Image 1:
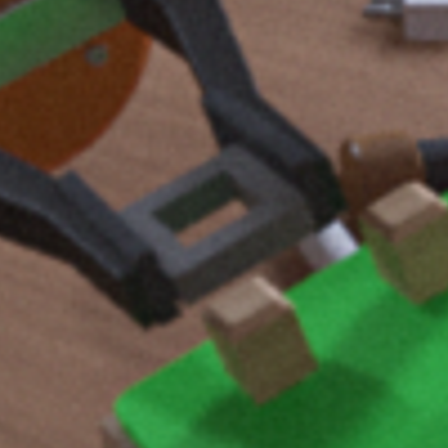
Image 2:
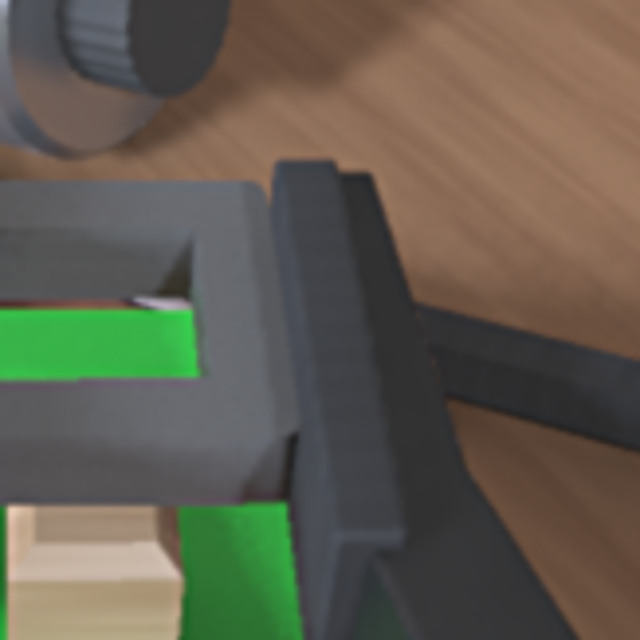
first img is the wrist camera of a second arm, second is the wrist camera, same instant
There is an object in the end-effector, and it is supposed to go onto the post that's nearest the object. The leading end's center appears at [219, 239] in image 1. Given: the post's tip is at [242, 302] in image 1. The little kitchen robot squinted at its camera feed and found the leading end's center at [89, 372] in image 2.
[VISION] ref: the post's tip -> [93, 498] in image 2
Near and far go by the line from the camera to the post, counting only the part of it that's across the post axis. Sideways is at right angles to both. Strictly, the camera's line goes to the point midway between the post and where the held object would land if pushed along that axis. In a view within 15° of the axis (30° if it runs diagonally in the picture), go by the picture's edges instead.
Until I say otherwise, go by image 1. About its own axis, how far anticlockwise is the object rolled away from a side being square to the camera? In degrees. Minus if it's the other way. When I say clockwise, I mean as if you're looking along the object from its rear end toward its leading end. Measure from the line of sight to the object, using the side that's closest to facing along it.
15
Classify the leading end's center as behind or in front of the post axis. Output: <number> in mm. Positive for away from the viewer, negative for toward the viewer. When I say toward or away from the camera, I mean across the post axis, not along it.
0.5
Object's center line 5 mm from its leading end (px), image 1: [209, 216]
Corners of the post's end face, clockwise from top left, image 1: [209, 304], [252, 278], [275, 299], [232, 326]
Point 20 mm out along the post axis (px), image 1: [204, 214]
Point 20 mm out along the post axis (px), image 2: [101, 305]
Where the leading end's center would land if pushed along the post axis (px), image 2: [84, 501]
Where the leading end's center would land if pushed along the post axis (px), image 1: [244, 299]
